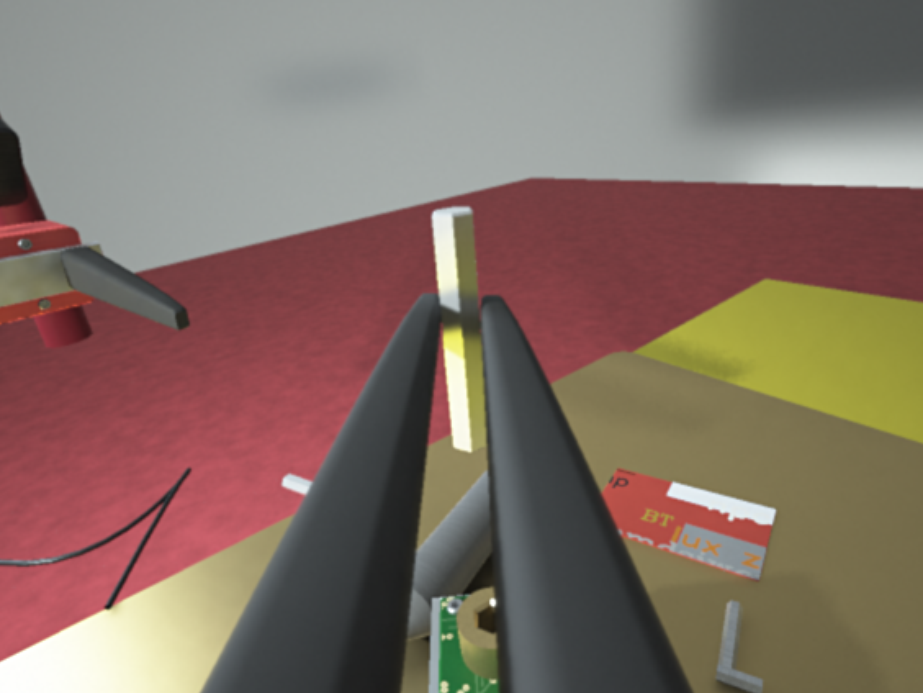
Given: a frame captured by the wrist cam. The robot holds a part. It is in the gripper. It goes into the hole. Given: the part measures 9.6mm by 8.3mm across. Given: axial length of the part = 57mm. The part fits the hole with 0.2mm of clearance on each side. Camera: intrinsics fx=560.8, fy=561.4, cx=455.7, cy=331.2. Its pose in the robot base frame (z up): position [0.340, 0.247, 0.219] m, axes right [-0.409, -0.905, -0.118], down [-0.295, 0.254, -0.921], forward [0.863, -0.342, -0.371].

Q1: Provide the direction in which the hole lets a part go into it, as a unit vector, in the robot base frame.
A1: [0.00, 0.00, -1.00]
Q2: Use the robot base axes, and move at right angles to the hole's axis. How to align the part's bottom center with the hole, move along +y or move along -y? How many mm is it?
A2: -y, 1 mm
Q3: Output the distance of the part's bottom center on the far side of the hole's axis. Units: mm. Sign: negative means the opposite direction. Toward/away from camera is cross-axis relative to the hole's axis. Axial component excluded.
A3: -5
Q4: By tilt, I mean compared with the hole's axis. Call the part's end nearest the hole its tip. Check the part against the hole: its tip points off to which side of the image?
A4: Left
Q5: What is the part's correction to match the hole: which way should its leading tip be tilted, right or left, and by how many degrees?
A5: Right, 2 degrees
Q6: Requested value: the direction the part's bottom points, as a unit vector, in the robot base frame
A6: [0.00, 0.04, -1.00]
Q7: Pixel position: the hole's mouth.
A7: (492,616)
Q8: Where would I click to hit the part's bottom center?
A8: (471,442)
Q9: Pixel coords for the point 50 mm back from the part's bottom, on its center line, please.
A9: (454,241)
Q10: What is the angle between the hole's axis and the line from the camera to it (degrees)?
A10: 41 degrees
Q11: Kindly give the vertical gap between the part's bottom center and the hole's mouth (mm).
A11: 63 mm
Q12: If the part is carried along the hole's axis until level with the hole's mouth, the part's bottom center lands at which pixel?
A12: (495,629)
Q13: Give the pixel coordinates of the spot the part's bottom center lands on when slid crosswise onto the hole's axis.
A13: (468,432)
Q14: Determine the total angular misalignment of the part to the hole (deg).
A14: 2 degrees
